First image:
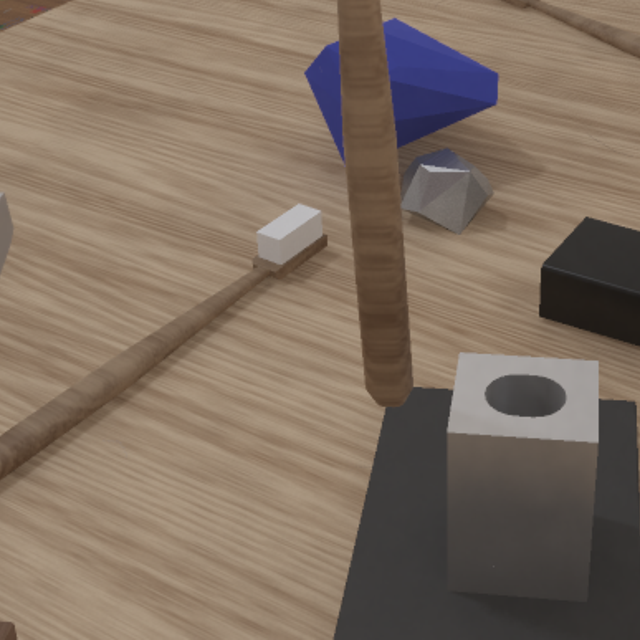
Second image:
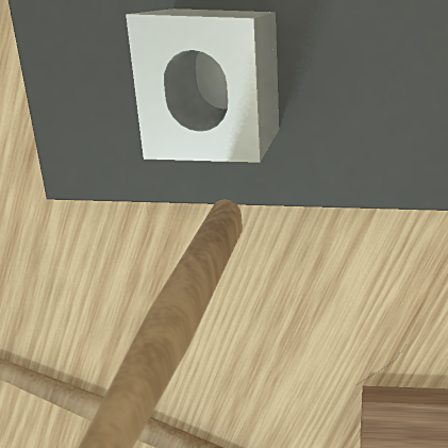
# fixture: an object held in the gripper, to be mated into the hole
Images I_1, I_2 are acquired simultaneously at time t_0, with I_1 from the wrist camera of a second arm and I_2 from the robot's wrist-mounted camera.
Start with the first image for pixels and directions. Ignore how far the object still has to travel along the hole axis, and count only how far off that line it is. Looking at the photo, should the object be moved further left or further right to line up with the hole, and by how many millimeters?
Further right, 28.5 mm

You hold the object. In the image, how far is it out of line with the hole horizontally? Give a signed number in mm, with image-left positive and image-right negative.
+28.5 mm

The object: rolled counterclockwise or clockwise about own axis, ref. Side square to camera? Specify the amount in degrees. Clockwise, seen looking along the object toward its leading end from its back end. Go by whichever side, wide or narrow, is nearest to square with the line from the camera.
clockwise, 9°

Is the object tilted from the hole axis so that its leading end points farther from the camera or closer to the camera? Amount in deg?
closer, 1°

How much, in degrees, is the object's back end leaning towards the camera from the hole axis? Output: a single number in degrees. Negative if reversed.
-1

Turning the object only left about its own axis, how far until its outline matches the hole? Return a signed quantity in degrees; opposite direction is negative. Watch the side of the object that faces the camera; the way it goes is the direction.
2

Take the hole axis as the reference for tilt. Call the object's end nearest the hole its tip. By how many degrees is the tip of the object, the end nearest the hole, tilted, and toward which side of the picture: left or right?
2° to the right

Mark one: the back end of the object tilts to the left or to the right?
left

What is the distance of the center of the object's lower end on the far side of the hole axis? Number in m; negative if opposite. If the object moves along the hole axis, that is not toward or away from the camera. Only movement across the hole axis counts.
-0.0034

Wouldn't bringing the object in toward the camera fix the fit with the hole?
No
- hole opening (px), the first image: (525, 395)
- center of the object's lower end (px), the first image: (390, 400)
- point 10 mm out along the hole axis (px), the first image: (526, 356)
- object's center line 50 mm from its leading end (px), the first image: (373, 191)
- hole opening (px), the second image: (196, 91)
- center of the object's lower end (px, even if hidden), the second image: (229, 214)
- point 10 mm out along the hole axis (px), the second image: (186, 97)
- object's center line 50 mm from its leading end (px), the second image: (183, 301)
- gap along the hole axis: 0.0009 m
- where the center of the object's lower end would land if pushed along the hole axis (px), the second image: (230, 213)
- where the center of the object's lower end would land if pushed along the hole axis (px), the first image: (390, 404)
